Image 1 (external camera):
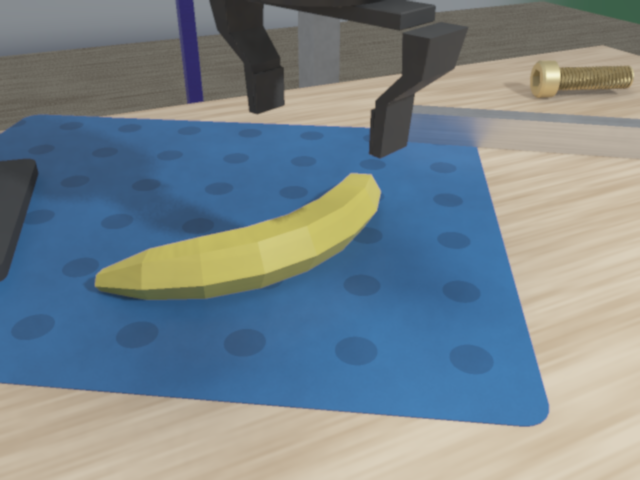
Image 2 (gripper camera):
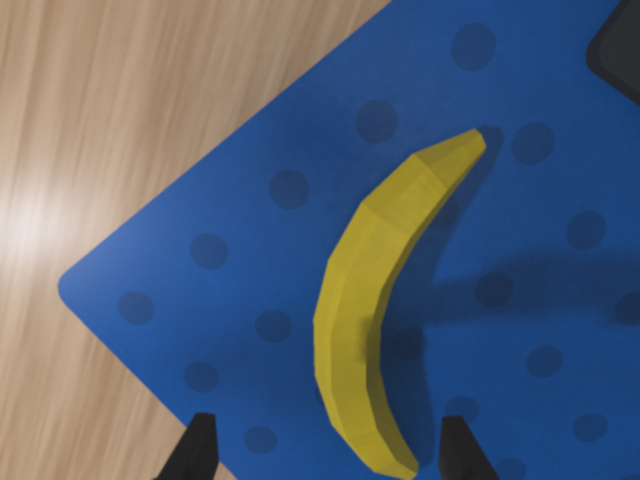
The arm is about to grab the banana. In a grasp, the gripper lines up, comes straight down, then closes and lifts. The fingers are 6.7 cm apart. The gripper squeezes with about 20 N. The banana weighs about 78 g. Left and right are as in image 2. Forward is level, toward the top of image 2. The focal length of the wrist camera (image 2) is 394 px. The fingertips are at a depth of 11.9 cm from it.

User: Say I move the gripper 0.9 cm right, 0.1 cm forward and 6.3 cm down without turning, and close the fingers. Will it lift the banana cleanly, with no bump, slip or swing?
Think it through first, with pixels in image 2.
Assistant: Open fingertips: [274, 334] and [421, 335]
Their height above the table: 0.9 cm
Way in: clear.
The fingers overlap it by 1.7 cm from their tips.
Width at the pads: 2.9 cm
Once gripped, the pads press on it head-on.
Weight: about 78 g
Center of mass: [371, 324], 1.1 cm horizontally from the middle of where it's gripped
The pads can hold that.
Answer: Yes
